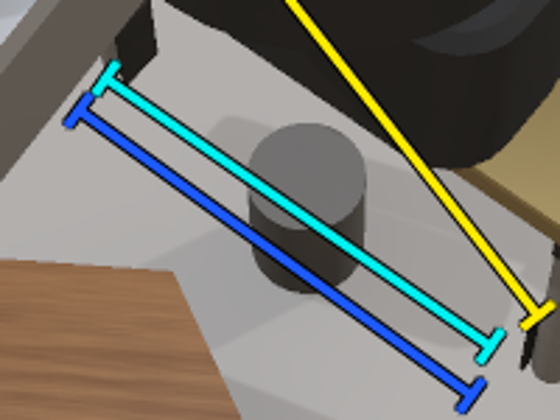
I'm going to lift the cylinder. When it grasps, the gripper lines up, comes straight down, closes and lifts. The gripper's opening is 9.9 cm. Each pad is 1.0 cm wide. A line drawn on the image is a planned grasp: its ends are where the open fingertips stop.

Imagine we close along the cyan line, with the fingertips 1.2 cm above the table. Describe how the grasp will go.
It's held firmly, and lifts cleanly.
